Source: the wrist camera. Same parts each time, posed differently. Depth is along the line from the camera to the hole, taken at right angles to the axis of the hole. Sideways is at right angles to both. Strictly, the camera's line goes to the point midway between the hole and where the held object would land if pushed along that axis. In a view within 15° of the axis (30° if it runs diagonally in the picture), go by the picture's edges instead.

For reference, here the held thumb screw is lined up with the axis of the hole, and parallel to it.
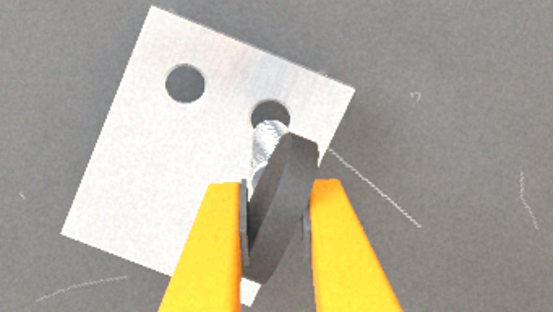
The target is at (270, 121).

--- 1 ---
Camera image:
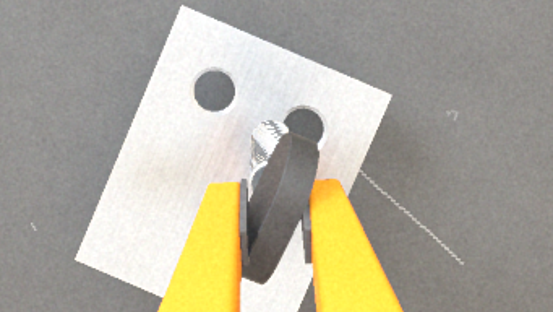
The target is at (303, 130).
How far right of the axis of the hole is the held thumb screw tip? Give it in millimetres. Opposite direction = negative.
-8

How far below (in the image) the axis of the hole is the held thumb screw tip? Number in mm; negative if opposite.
2
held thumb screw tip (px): (271, 137)

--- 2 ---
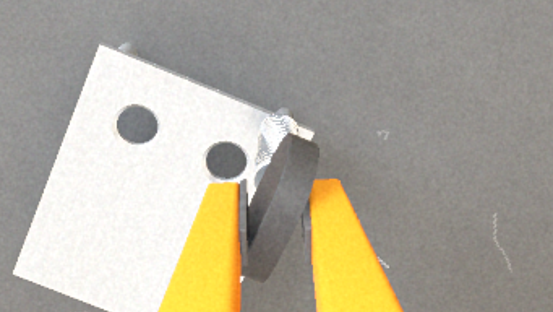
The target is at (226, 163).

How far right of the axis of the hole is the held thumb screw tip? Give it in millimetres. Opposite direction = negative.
12

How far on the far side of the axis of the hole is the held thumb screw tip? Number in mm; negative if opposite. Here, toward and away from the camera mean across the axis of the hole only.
-10
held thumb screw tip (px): (279, 131)

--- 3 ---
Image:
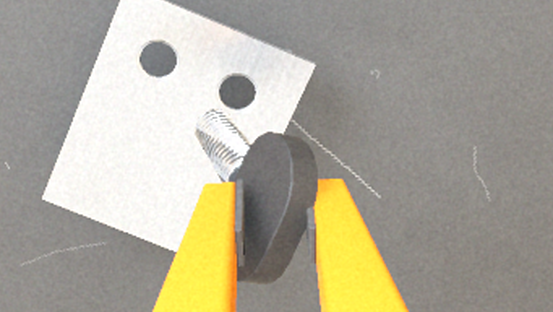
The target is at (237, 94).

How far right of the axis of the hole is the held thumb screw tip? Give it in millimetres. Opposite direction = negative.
-5

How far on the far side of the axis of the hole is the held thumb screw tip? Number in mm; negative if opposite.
-1
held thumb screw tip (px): (213, 125)

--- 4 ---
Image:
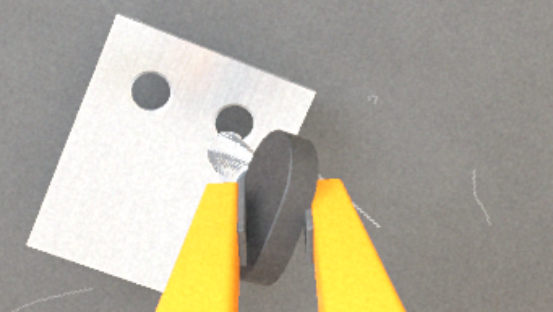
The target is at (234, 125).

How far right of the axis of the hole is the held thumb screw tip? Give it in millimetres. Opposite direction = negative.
-3
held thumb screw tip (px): (225, 150)

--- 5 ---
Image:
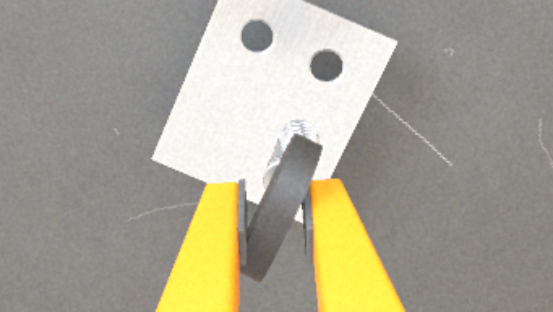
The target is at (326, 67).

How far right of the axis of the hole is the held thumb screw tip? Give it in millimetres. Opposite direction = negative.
-9

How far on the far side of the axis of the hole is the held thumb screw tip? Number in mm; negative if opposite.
0
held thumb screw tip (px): (299, 137)

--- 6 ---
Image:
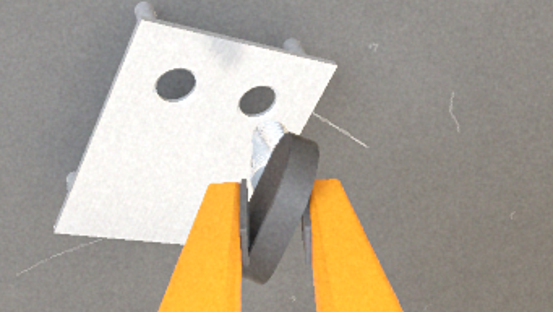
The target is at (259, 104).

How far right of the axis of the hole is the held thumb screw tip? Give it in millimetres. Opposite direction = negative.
-1

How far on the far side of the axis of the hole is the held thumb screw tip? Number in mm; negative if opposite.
-4
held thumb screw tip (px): (271, 137)

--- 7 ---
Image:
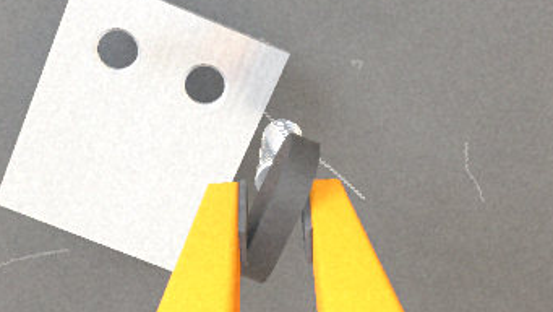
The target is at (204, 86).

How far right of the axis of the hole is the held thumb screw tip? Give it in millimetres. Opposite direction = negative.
20

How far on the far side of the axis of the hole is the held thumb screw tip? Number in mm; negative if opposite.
8
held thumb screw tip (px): (282, 137)
